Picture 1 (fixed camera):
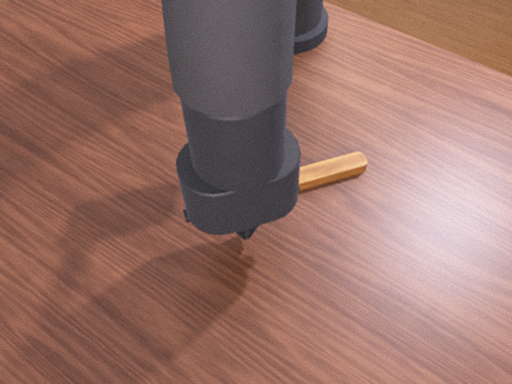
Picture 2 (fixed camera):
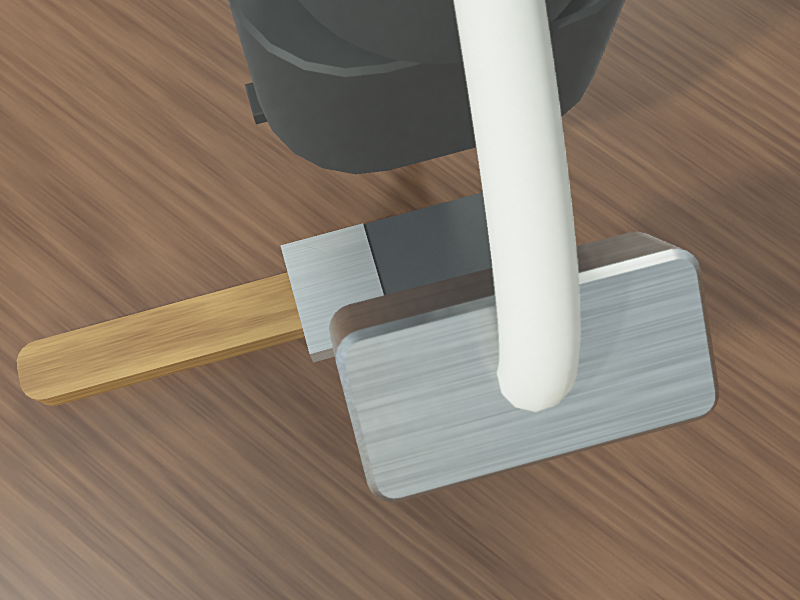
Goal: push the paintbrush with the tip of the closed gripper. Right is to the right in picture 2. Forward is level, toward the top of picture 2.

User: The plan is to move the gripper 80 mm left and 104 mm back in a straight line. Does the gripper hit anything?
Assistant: Yes.
